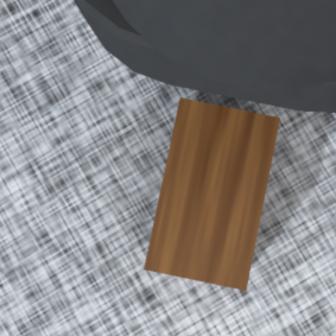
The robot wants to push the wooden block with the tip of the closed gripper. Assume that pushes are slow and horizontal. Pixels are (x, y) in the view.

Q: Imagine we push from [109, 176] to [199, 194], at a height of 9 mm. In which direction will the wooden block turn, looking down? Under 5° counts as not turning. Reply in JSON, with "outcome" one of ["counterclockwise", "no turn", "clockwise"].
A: {"outcome": "no turn"}
